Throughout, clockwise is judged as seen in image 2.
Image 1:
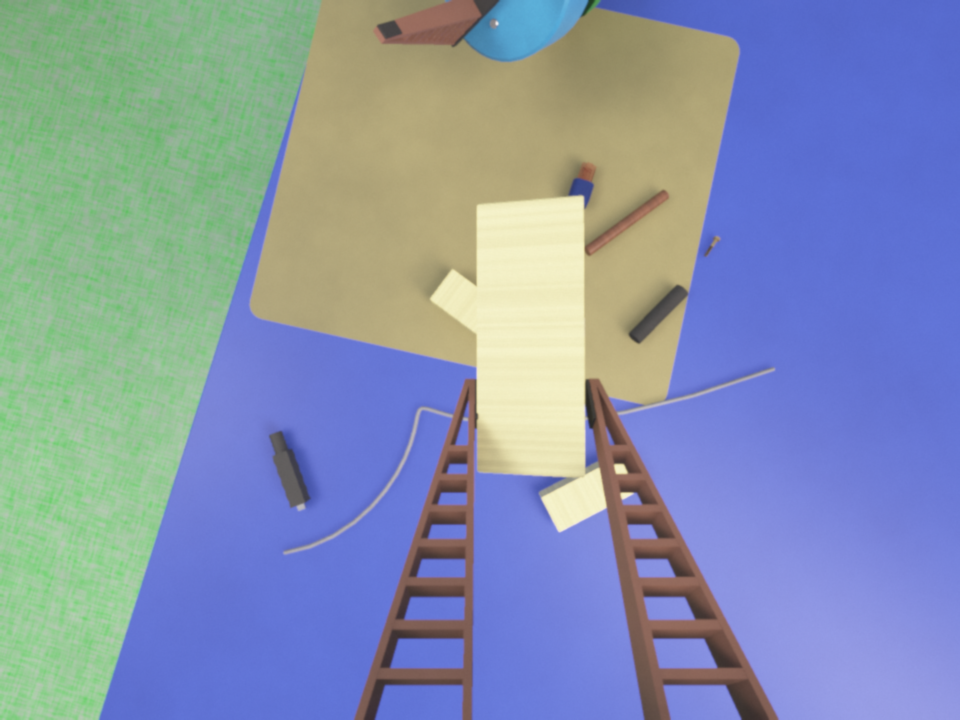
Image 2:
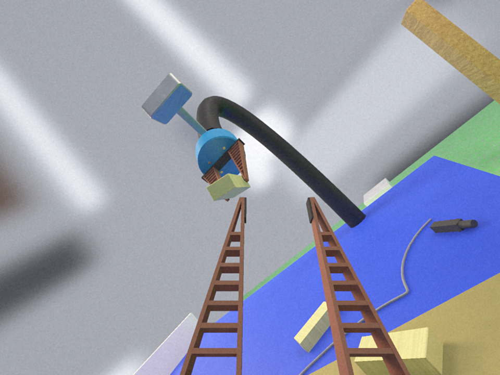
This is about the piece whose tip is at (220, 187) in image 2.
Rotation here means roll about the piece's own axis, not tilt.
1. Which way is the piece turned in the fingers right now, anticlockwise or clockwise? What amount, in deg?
12.9° clockwise
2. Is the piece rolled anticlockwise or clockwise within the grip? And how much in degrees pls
12.9° clockwise
